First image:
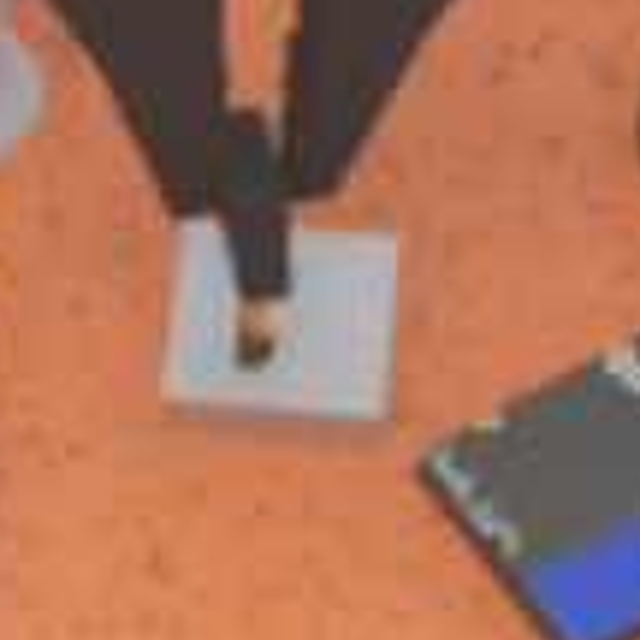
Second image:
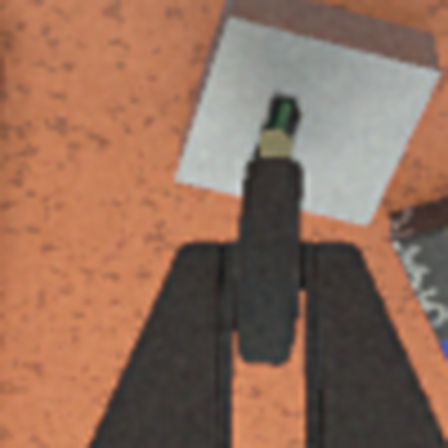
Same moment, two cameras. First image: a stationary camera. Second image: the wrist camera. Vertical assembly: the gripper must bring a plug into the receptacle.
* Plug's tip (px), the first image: (258, 299)
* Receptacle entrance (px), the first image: (258, 328)
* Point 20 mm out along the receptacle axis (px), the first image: (259, 250)
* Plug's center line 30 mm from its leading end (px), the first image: (249, 163)
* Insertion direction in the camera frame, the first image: [0.07, 0.51, 0.86]
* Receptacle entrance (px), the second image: (277, 135)
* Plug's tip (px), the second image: (276, 169)
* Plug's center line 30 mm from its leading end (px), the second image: (266, 303)
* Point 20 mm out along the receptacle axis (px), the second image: (276, 224)
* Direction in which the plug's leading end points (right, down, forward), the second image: [0.05, -0.57, 0.82]
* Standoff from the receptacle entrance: 8 mm
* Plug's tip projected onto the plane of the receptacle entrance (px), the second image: (277, 135)
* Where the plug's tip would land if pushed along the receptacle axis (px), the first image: (258, 329)
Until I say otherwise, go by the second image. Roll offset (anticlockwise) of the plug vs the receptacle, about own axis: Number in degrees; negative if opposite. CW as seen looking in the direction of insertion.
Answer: 17
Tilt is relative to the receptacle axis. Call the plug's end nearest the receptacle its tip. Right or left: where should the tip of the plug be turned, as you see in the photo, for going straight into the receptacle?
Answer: left
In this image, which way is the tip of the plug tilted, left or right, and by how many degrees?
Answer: Right, 2 degrees
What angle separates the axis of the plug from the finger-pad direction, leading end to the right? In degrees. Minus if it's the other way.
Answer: 3
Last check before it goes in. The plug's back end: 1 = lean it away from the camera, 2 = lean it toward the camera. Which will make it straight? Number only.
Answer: 1
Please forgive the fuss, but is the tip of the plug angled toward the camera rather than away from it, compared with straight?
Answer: No
